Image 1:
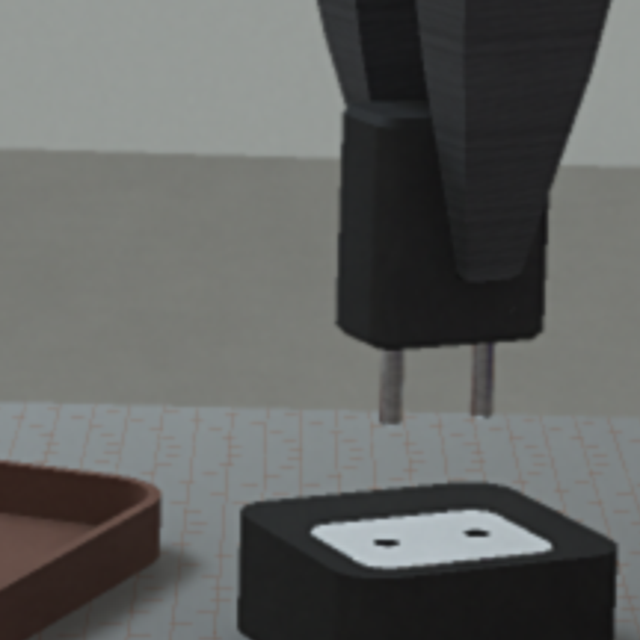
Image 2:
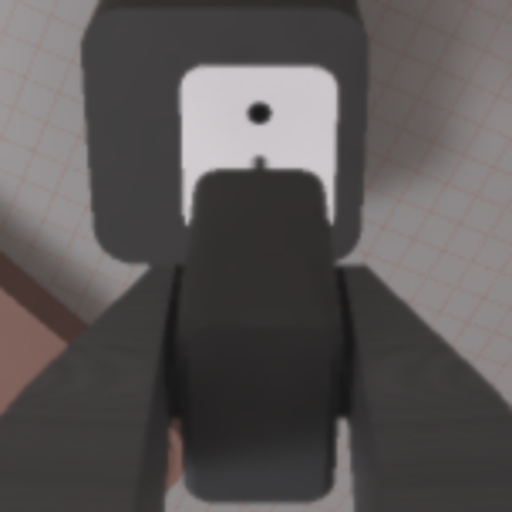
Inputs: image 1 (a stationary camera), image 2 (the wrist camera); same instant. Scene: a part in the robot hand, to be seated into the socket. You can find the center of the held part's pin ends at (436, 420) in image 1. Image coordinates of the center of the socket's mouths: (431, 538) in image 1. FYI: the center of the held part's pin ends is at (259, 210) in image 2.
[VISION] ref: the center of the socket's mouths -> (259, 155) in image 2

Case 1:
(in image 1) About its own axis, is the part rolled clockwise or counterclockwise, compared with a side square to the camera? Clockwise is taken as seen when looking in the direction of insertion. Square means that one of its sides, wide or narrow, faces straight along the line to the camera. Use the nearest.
counterclockwise
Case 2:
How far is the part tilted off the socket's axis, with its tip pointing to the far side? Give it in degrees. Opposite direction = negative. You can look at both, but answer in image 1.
0.0
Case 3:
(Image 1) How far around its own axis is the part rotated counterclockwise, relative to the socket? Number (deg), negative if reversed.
0.0
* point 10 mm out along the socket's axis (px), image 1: (433, 486)
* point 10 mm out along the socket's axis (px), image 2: (259, 178)
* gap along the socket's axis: 22.8 mm
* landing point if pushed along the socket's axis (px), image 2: (259, 155)
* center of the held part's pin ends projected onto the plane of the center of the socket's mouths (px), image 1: (431, 538)
